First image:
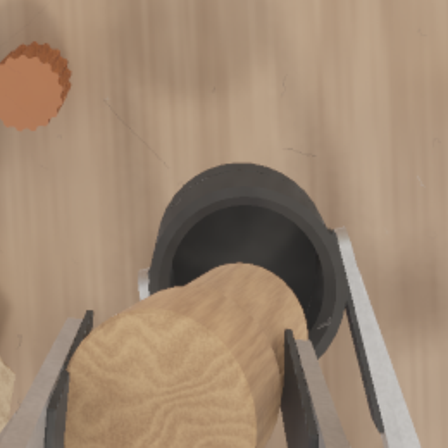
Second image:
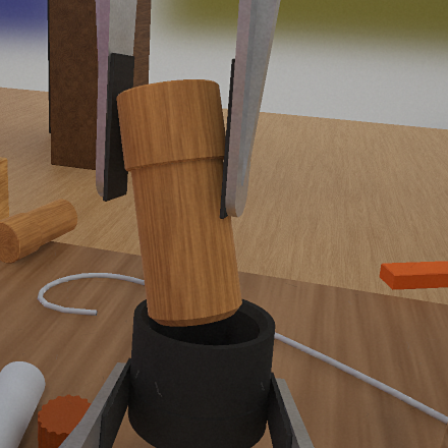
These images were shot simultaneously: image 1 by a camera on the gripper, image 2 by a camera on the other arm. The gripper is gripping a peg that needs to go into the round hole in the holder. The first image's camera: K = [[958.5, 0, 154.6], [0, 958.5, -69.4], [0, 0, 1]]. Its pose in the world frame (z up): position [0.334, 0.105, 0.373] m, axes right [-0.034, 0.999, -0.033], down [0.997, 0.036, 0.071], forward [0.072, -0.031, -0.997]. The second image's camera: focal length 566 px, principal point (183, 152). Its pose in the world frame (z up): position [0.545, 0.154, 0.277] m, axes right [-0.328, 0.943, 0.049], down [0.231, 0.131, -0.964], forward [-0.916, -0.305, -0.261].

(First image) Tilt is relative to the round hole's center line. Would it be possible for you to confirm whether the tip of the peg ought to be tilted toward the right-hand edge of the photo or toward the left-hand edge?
It ought to be tilted toward the left-hand edge.
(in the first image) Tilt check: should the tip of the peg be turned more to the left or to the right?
left
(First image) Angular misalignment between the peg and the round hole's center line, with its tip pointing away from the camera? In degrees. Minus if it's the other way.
8.5
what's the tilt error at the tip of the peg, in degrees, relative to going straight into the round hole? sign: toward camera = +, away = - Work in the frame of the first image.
-8.5°
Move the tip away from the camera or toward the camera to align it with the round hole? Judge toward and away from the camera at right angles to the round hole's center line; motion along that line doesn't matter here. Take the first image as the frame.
toward
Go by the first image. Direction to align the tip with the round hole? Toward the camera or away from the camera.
toward
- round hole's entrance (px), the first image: (246, 286)
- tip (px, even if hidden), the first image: (244, 329)
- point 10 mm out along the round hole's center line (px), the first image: (249, 302)
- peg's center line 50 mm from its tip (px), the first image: (171, 401)
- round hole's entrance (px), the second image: (204, 316)
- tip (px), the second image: (196, 315)
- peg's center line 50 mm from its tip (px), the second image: (171, 122)
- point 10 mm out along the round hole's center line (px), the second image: (207, 280)
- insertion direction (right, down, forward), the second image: [-0.07, 0.99, 0.12]
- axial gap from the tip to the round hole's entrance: 2.8 mm
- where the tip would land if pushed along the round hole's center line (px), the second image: (195, 326)
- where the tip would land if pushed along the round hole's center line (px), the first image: (244, 324)
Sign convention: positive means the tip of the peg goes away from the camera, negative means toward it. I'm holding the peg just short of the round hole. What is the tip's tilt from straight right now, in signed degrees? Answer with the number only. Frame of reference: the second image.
-9.8
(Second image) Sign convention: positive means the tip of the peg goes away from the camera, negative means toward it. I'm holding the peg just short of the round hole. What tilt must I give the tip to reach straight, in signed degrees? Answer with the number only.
9.8
